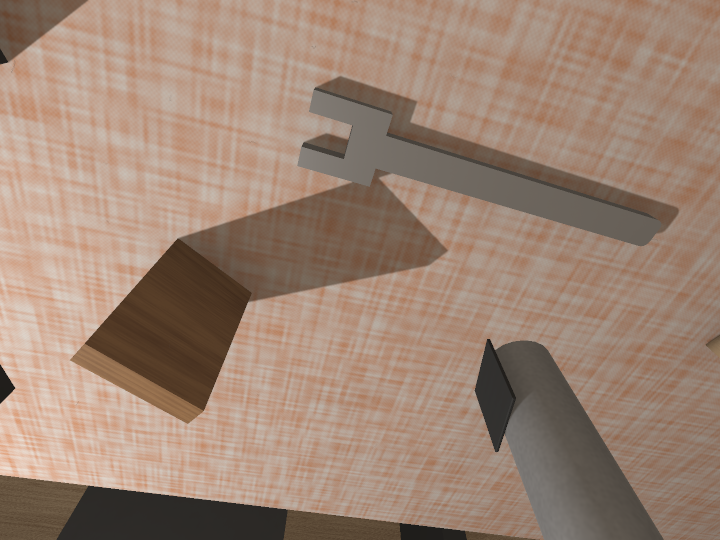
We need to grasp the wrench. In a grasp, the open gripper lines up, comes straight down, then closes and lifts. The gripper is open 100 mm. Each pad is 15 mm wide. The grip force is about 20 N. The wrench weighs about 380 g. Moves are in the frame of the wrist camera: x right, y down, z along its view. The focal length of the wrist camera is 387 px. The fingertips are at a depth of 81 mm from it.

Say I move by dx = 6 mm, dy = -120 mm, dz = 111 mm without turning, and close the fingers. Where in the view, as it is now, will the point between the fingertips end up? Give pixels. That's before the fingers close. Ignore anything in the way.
(323, 67)

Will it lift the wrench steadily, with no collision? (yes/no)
no
